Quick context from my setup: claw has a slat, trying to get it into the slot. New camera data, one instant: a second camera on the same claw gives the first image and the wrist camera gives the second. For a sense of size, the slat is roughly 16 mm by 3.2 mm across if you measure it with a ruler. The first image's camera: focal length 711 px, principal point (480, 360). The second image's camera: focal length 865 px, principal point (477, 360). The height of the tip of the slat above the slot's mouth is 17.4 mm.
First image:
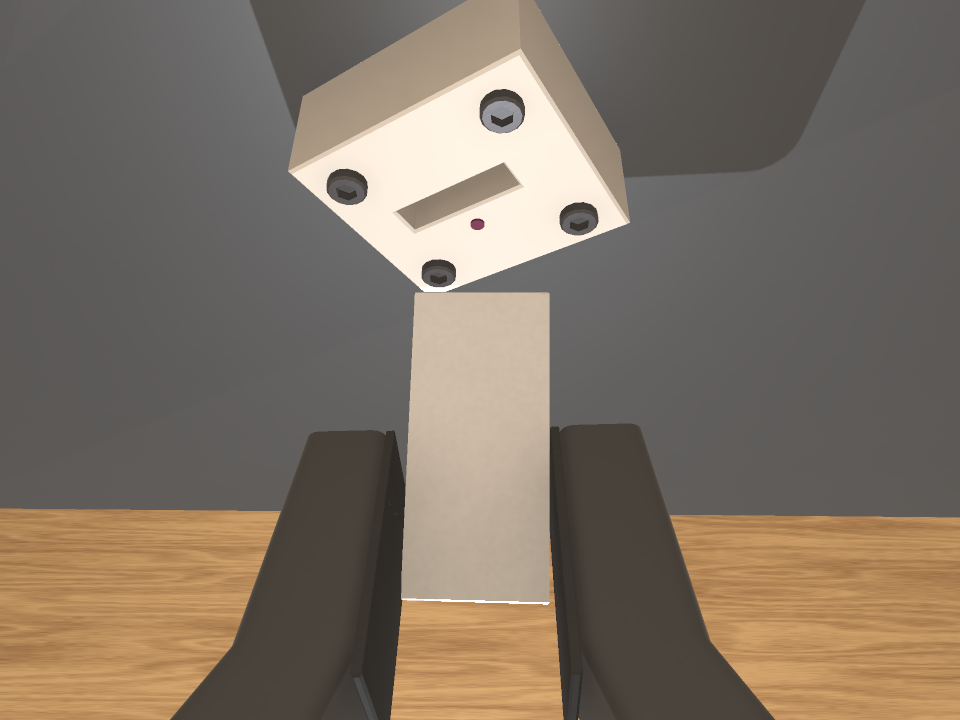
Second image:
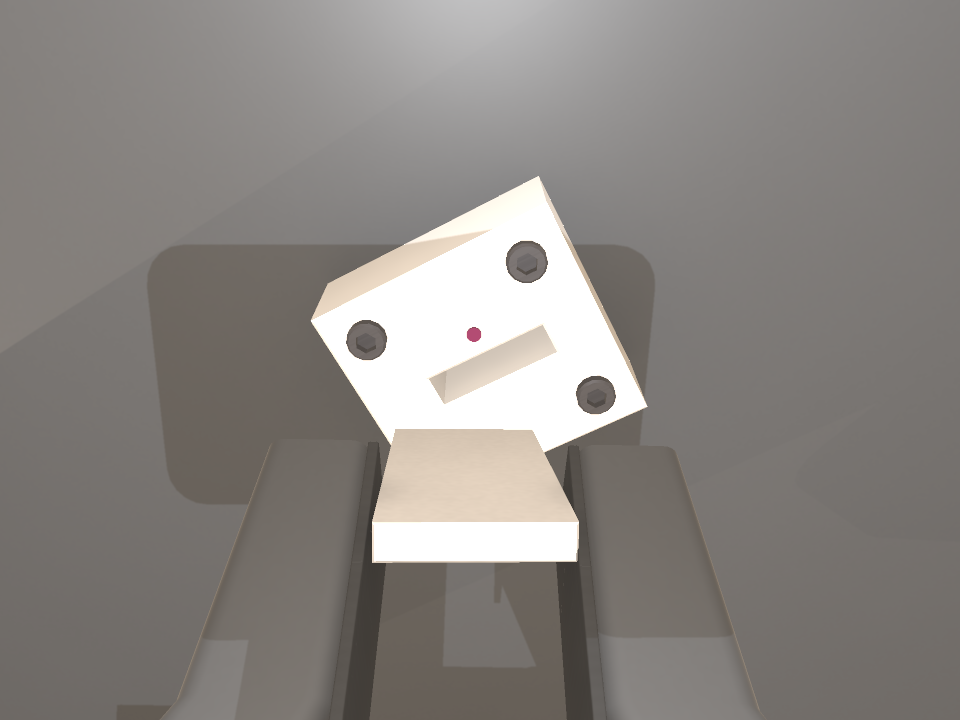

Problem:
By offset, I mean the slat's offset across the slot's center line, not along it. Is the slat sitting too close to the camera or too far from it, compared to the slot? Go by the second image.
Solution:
Too far

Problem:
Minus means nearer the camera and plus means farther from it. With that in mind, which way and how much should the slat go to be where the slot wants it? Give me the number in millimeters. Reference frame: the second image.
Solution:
-2 mm

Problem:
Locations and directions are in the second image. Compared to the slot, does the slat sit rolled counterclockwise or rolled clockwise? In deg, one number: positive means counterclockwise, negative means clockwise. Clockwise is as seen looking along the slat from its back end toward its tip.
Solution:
-28

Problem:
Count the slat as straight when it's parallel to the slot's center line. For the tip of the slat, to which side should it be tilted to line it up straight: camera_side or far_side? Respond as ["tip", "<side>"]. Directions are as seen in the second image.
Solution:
["tip", "camera_side"]

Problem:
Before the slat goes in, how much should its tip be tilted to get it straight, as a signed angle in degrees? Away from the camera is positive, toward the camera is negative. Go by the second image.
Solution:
-17°

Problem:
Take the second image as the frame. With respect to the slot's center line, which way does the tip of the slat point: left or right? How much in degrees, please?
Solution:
left, 2°

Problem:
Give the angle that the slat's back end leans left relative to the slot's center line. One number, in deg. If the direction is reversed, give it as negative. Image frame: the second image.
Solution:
-2
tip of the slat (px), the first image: (482, 295)
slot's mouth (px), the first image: (456, 200)
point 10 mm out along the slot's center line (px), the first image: (455, 257)
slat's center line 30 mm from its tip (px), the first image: (476, 553)
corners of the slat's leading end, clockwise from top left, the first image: (414, 291), (549, 291), (548, 300), (418, 299)
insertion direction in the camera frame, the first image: [0.00, -0.86, 0.52]
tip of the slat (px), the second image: (463, 442)
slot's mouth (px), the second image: (492, 366)
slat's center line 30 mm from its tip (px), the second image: (473, 522)
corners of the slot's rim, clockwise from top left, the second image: (428, 380), (543, 325), (557, 353), (444, 405)
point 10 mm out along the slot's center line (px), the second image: (493, 400)
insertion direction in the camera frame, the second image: [0.00, -0.42, 0.91]
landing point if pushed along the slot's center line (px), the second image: (465, 377)
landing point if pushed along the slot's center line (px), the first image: (482, 190)

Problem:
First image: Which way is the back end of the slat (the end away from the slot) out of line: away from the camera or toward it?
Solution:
Away from the camera

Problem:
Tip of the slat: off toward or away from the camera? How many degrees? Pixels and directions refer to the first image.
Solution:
Toward, 17°
